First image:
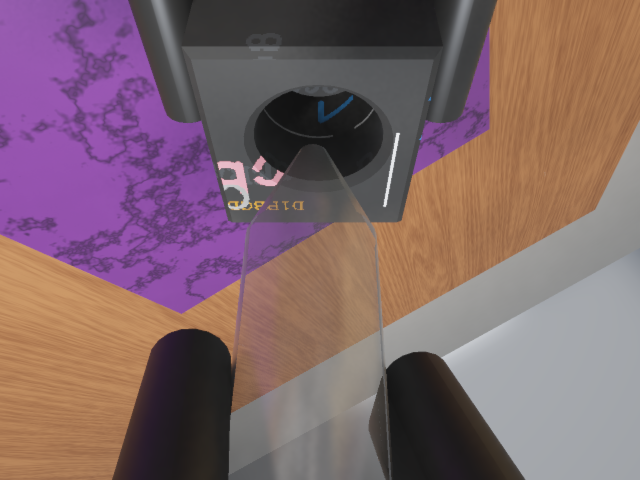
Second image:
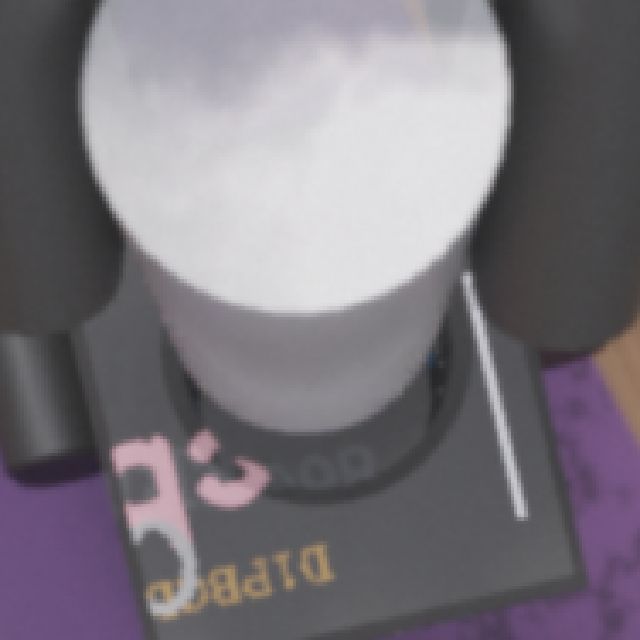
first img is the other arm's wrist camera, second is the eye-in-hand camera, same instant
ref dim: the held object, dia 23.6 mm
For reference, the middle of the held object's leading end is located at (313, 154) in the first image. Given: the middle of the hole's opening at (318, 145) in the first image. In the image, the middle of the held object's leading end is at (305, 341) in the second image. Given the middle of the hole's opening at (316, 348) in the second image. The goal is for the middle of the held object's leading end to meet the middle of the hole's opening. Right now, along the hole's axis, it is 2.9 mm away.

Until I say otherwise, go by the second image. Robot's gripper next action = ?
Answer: It's lined up and straight, so push it straight in.
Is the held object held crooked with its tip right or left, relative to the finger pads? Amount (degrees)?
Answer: 0 deg
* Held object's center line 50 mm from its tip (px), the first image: (308, 403)
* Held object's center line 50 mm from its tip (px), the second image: (299, 195)
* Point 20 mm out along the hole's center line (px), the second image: (318, 303)
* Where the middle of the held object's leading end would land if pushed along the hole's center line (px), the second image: (305, 347)
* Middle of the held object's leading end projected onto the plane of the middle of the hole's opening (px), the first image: (313, 144)
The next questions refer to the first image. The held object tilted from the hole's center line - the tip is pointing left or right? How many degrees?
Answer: 0 deg
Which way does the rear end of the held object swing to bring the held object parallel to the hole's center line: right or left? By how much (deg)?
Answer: 0 deg
